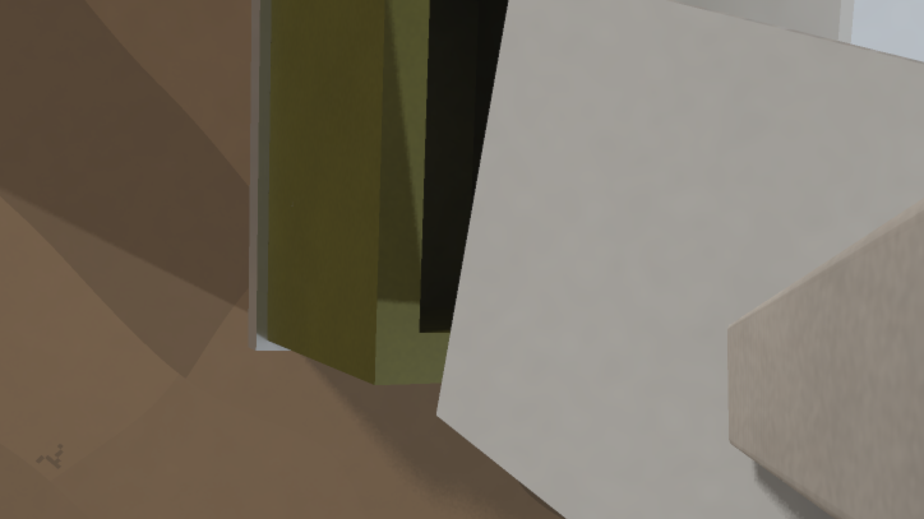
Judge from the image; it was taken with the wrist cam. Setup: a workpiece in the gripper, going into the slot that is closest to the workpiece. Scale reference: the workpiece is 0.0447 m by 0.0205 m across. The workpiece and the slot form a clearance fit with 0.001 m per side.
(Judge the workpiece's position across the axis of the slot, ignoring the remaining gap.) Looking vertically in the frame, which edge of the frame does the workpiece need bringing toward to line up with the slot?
The top edge
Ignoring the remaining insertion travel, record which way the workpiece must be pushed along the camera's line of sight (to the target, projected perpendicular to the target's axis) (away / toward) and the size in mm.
Away, 8 mm
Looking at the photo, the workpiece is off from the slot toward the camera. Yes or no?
Yes
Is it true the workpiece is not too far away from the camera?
Yes
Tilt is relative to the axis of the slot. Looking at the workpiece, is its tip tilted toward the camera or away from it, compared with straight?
toward
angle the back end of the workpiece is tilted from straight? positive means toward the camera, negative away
-7.4°
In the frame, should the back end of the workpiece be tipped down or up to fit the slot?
up
